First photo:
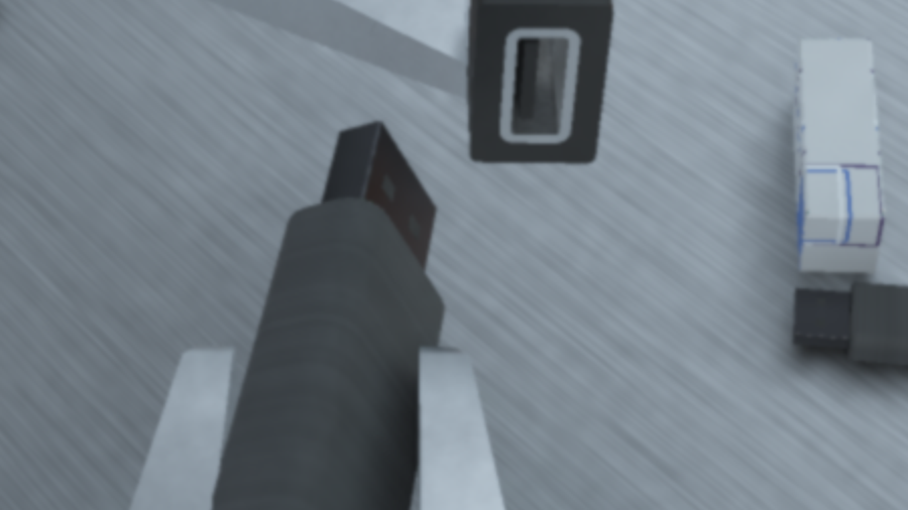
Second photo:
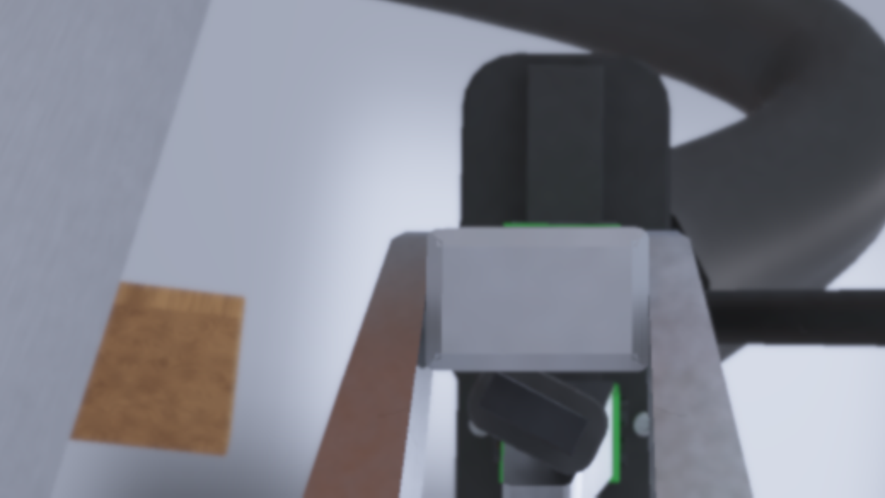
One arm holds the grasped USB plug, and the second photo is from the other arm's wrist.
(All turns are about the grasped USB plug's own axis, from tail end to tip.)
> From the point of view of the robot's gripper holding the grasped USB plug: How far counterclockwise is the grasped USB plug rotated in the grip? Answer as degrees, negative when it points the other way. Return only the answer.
+26.7
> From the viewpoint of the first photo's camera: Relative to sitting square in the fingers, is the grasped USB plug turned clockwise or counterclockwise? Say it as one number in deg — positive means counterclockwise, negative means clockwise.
+26.7
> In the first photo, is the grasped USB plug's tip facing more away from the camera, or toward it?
away
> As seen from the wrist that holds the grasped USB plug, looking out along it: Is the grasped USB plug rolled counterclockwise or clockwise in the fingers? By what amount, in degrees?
counterclockwise, 26.7°
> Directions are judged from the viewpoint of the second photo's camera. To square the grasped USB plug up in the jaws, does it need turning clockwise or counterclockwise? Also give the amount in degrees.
counterclockwise, 26.7°
